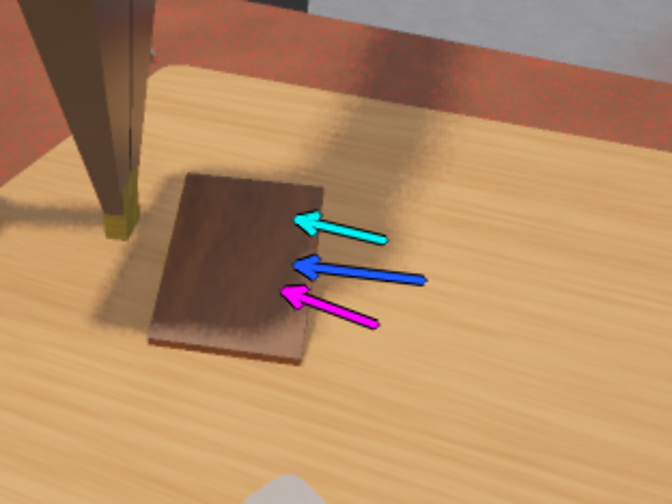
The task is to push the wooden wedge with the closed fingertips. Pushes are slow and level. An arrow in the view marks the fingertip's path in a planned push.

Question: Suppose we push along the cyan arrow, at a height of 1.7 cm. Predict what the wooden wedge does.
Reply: It slides, and turns counterclockwise by about 10° (seen from above).
